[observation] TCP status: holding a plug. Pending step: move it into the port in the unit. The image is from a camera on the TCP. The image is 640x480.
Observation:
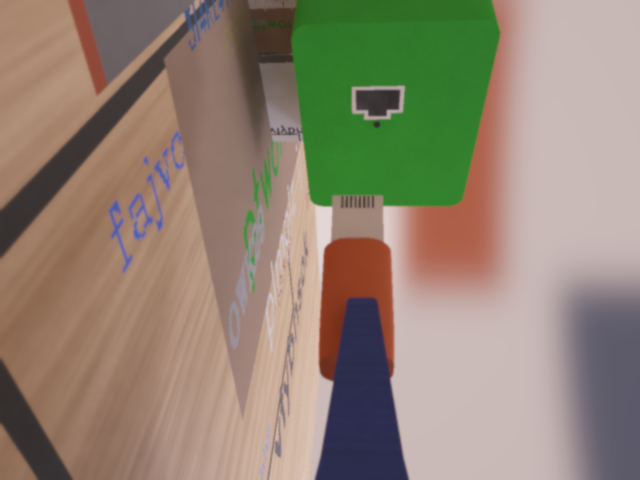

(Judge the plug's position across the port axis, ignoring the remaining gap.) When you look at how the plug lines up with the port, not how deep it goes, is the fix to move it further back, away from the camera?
No
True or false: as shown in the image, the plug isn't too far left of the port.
False
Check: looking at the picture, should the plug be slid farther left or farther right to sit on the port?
Farther right
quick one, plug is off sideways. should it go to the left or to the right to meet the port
to the right
